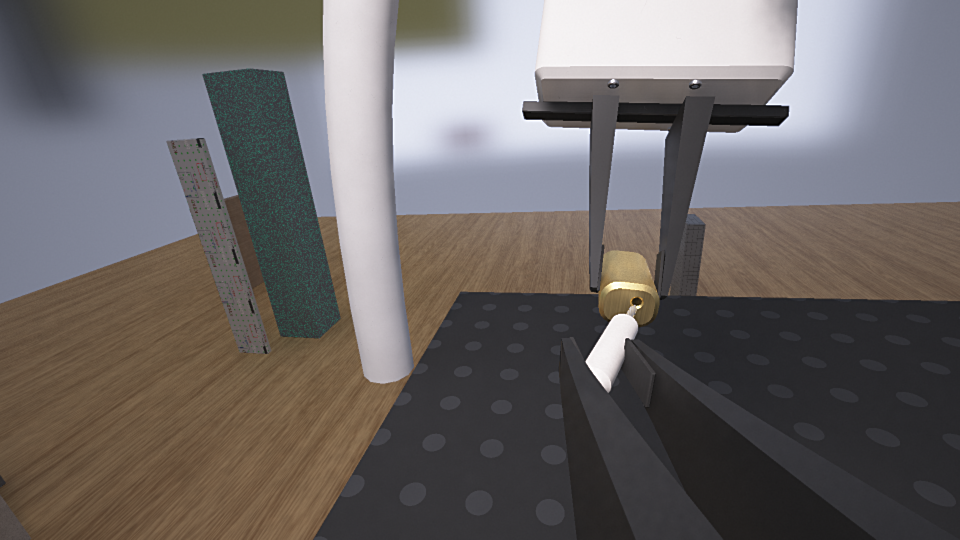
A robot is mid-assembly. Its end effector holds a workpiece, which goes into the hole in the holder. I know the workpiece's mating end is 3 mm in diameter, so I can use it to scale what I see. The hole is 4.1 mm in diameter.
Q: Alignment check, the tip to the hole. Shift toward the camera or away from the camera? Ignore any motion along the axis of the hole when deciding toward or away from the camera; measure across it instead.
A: toward

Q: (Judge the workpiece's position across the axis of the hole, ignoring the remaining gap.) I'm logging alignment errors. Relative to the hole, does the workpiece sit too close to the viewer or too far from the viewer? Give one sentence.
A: It sits too far from the viewer.

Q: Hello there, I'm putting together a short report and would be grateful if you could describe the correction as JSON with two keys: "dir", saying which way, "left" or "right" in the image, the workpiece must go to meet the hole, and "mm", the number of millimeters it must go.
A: {"dir": "right", "mm": 1}

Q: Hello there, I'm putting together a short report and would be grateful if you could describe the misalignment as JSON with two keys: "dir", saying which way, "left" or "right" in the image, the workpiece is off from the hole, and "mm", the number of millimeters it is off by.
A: {"dir": "left", "mm": 1}

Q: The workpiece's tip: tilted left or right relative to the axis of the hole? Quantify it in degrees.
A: right, 15°

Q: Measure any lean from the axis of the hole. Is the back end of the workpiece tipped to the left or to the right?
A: left
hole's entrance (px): (636, 302)
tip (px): (635, 305)
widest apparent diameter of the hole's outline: 10 px
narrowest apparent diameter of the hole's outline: 9 px
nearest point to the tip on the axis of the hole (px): (636, 303)
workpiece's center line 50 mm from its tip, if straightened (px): (649, 369)
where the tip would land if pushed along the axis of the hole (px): (635, 304)
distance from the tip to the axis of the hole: 1 mm
